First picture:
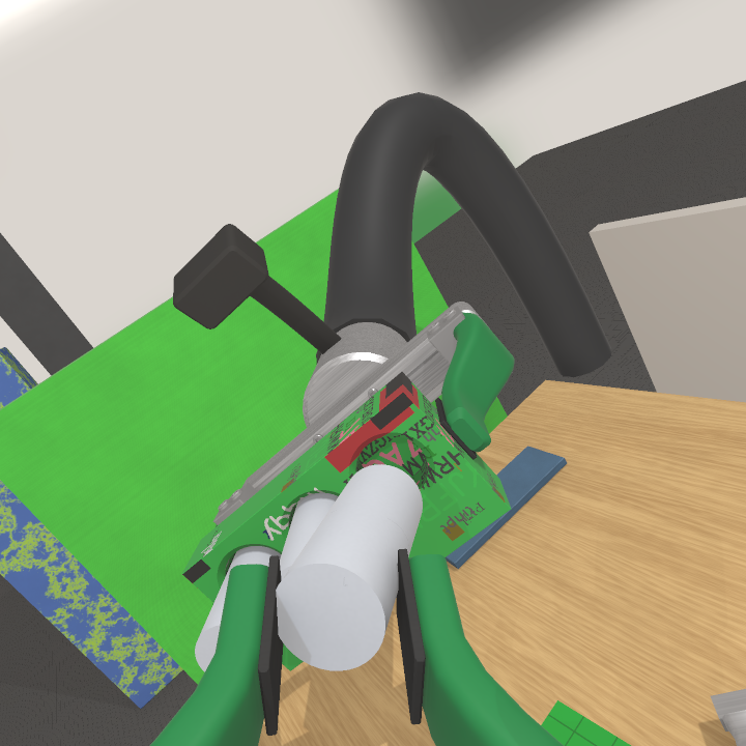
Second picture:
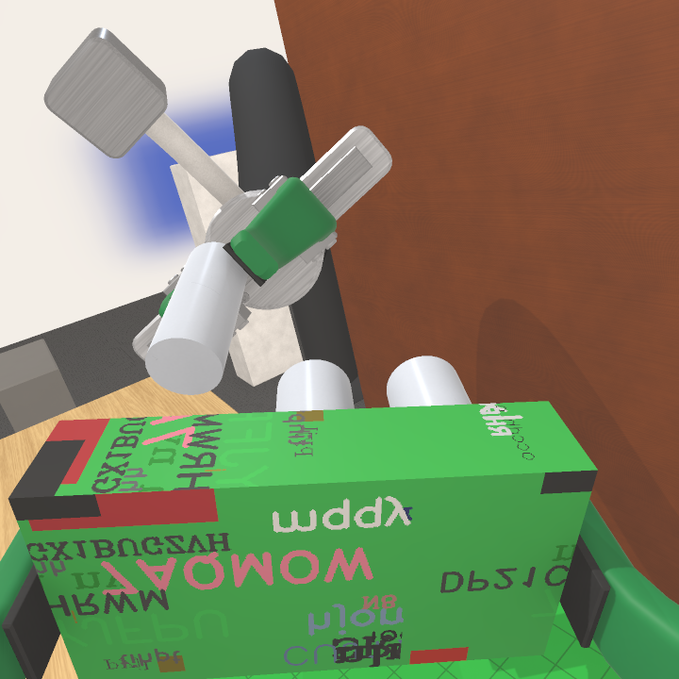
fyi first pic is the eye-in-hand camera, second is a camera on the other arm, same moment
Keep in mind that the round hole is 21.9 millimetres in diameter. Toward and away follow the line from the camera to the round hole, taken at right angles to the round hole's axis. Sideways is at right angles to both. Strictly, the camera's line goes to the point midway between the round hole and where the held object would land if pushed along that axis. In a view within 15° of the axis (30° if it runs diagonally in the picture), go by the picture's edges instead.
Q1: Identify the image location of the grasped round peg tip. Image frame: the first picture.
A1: (382, 502)
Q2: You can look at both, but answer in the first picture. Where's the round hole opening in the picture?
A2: (392, 472)
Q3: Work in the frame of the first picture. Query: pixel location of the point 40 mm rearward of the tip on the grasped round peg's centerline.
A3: (339, 592)
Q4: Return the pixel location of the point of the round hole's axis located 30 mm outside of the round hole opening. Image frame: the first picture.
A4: (391, 526)
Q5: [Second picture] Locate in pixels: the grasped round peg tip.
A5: (184, 367)
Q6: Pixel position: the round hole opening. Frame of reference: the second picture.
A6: (178, 484)
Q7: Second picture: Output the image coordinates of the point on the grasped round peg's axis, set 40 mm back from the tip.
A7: (213, 281)
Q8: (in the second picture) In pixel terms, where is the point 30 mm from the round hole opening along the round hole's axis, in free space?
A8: (201, 401)
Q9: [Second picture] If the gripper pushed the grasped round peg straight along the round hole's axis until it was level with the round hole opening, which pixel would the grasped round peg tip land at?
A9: (151, 455)
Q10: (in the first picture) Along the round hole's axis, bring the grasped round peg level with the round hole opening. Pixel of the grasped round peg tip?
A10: (384, 446)
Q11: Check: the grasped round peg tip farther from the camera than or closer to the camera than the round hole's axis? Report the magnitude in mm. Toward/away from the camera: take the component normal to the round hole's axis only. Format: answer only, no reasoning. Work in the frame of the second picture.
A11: closer, 6 mm
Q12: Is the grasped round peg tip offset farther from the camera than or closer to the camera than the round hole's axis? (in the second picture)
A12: closer
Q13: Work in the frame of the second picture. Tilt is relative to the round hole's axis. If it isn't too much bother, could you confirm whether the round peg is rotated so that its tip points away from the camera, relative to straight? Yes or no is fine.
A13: Yes
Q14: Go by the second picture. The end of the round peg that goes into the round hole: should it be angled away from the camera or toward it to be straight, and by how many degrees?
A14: Toward the camera, 12°
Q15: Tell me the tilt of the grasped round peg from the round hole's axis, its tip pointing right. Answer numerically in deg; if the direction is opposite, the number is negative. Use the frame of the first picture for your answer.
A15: 10
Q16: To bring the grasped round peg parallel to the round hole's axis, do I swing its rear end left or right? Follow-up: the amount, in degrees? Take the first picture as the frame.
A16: right, 10°
